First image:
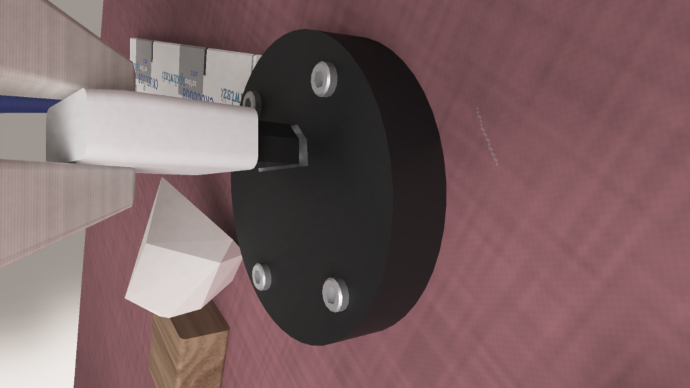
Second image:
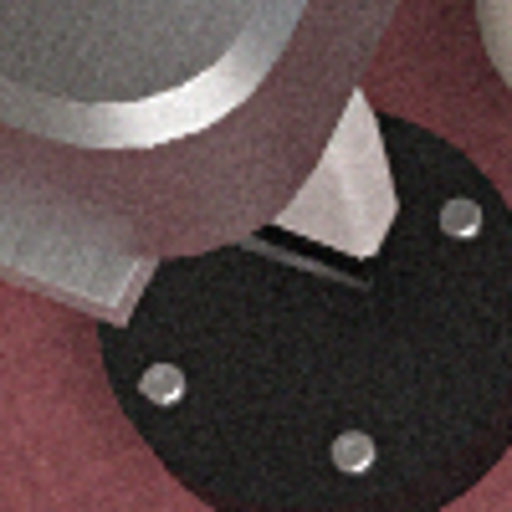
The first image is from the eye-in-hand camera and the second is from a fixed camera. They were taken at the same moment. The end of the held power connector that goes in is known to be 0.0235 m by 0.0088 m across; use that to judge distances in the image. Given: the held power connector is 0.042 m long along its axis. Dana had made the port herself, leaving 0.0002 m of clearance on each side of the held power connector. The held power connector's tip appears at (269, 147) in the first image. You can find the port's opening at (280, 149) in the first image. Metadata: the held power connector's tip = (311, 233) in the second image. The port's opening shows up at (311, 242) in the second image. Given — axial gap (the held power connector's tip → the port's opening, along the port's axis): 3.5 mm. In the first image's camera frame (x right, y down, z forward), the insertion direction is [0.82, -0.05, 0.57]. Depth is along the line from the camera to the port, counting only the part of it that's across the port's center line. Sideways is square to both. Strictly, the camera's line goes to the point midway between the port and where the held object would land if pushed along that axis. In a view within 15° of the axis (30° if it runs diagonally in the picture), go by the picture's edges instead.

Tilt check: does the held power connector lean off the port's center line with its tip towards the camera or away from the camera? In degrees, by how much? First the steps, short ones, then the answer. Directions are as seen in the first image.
If it were straight, the held power connector would be seen about 63° from end-on
It's seen about 57° from end-on
Its back end leans 63 - 57 = 6° towards the camera, so its tip points away from the camera
So: 6° away
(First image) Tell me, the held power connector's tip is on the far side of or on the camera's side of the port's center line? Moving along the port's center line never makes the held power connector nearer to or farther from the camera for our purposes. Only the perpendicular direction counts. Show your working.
The first image: tip at (269, 147), port at (280, 149)
The second image: tip at (311, 233), port at (311, 242)
Let g be the gap along the axis, d the offset away from the first image's camera, and s the offset downward in the first image
s ≈ -0.3 mm
In the first image it looks 2.5 mm out along the axis: 0.88 g + 0.47 d = 2.5
In the second image it looks 0.8 mm across the axis (right is positive): -0.55 d - 0.83 s = 0.8
Solving: g = 3.4 mm, d = -1.0 mm
So: camera's side
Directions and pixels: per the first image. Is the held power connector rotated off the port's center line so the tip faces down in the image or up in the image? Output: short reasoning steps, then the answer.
Tip at (269, 147)
30 mm back along its center line: (135, 137)
If it were straight, that would be at (130, 148)
The difference has a component of 11.0 px up in the image
At about 5.24 px/mm, that's 11.0 / 5.24 = 2.1 mm
Its back end leans asin(2.1 / 30) = 4° that way, so its tip points down in the image
So: down
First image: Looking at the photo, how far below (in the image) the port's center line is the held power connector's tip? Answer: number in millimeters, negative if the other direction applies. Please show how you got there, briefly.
Tip at (269, 147), port at (280, 149)
Gap along the axis ≈ 3.5 mm
Pushed straight in, it lands at (282, 147)
Its miss has a component of 1.2 px up in the image
Scale that way ≈ 4.34 px/mm
Offset = 1.2 / 4.34 = 0.3 mm
So: -0.3
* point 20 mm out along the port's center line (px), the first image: (196, 149)
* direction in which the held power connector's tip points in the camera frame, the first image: [0.75, 0.01, 0.66]
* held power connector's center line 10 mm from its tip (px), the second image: (301, 201)
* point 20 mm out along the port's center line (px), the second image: (273, 179)
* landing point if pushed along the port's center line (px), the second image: (317, 244)
